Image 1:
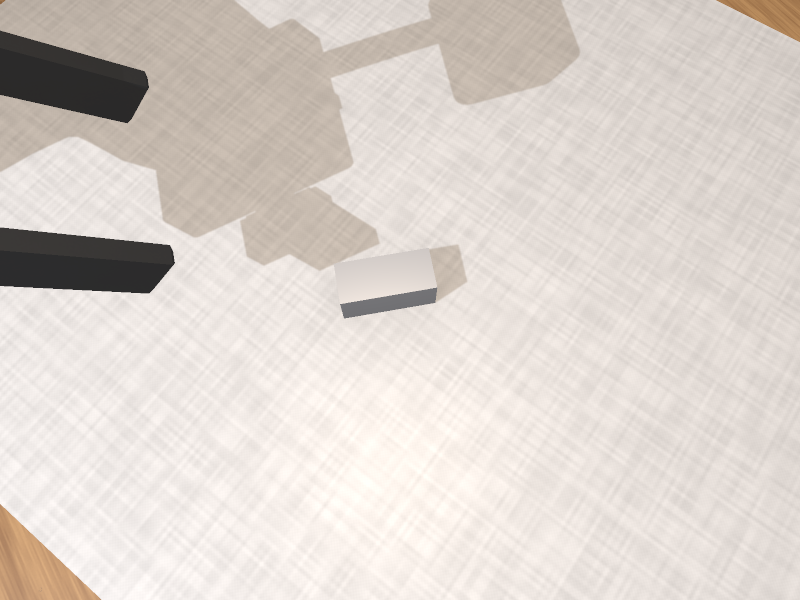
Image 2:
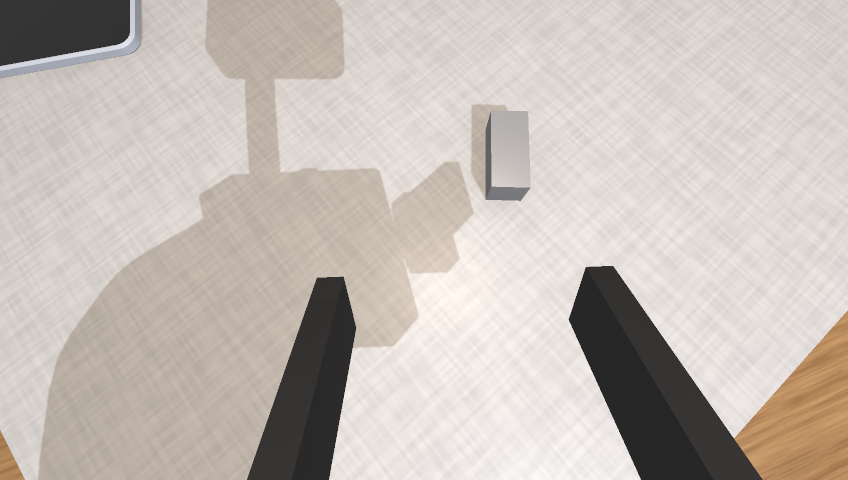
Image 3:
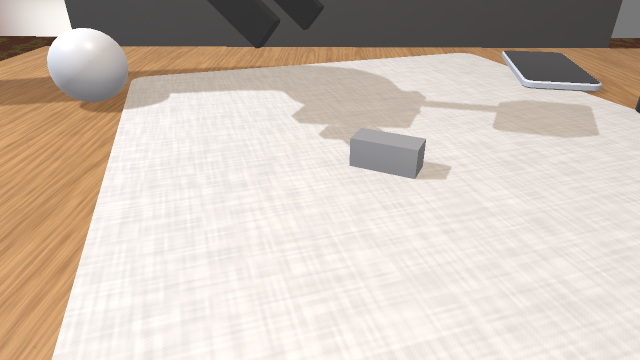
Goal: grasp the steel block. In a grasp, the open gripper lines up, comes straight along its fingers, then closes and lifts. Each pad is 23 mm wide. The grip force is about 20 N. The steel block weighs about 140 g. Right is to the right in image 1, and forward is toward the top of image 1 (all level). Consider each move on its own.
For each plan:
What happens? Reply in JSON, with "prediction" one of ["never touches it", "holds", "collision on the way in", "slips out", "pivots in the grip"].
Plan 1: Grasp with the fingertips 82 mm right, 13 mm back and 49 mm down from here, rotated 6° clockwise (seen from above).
{"prediction": "never touches it"}
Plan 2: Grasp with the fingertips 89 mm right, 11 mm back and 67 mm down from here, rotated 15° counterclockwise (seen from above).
{"prediction": "holds"}
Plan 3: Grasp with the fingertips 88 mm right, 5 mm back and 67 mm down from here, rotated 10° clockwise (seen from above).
{"prediction": "holds"}
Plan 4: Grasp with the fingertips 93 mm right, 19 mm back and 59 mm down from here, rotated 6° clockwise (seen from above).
{"prediction": "holds"}
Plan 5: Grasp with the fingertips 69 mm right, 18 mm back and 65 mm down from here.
{"prediction": "holds"}
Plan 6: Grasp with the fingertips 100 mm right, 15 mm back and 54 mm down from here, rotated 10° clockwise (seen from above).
{"prediction": "holds"}
